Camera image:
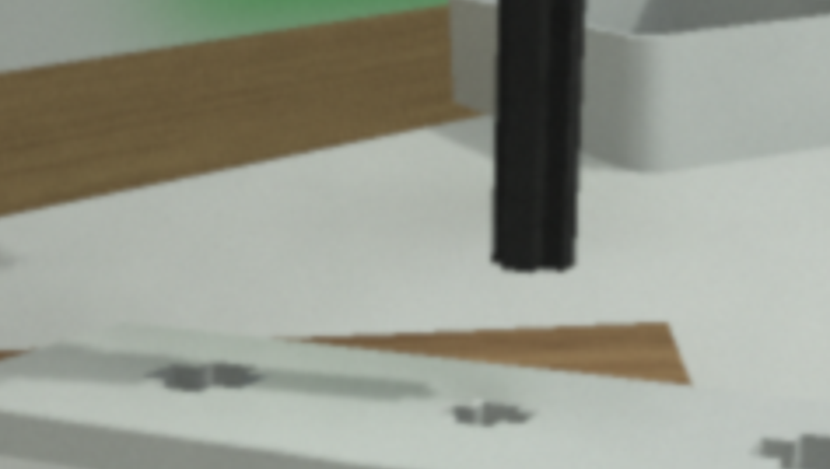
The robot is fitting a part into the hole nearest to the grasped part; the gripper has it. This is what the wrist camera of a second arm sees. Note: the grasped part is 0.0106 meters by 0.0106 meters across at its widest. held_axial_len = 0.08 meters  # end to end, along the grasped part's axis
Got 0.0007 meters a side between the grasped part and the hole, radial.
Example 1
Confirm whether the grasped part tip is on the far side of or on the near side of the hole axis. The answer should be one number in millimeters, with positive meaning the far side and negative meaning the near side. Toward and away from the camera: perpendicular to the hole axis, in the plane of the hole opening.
5.0
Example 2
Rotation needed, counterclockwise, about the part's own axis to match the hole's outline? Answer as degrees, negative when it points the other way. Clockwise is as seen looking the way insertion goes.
3.1
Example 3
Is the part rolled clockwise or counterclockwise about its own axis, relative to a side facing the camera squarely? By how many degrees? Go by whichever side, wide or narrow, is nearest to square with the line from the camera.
23.7° clockwise
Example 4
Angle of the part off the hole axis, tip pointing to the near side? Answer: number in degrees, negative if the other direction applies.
-1.4
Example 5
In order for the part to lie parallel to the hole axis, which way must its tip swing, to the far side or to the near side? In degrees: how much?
1.4° to the near side
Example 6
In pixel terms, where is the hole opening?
(486, 412)
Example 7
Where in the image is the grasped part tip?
(533, 265)
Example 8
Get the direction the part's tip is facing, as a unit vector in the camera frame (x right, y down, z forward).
[-0.02, 0.98, 0.21]
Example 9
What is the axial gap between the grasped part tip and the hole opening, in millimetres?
19.3
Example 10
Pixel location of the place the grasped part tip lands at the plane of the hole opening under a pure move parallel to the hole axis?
(530, 403)
